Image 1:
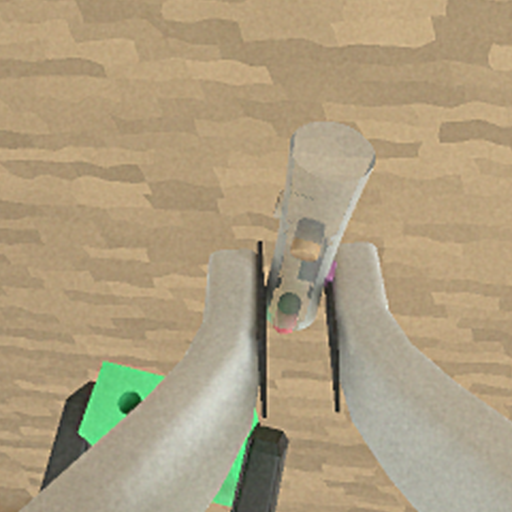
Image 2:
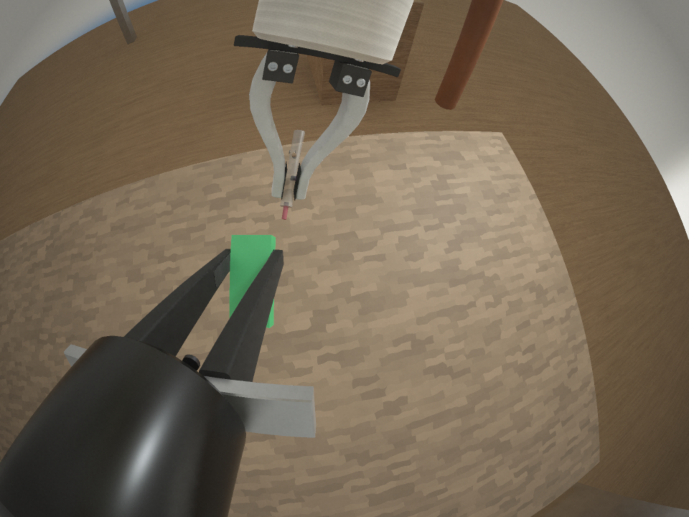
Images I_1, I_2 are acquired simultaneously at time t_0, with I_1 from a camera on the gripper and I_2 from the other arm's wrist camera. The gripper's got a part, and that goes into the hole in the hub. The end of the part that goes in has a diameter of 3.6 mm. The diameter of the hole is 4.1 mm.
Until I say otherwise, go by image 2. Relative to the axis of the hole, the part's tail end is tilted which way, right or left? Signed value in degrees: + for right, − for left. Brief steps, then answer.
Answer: Tip at (284, 219)
50 mm back along its center line: (295, 154)
If it were straight, that would be at (288, 154)
The difference has a component of 6.3 px right
At about 1.33 px/mm, that's 6.3 / 1.33 = 4.7 mm
Its tail end leans asin(4.7 / 50) = 5° that way, so its tip points left
Answer: 5

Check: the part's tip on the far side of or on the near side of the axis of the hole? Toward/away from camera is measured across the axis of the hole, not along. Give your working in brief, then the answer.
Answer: Image 2: tip at (284, 219), hole at (244, 236)
Image 1: tip at (284, 323), hole at (129, 402)
Let g be the gap along the axis, d the offset away from image 2's camera, and s the offset to the right in image 2
s ≈ 26.6 mm
In image 2 it looks 13.5 mm out along the axis: 0.99 g - 0.13 d + 0.01 s = 13.5
In image 1 it looks -5.7 mm out along the axis: 0.26 g + 0.74 d - 0.62 s = -5.7
Solving: g = 14.6 mm, d = 9.5 mm
Answer: far side
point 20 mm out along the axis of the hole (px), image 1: (108, 375)
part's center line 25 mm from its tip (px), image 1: (296, 279)
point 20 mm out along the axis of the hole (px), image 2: (246, 206)
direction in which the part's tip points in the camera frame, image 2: [-0.12, 0.99, -0.07]
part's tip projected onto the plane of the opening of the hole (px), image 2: (283, 239)
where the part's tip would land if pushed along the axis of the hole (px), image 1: (286, 346)

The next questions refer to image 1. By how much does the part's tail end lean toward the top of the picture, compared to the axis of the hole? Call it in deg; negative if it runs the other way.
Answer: -1
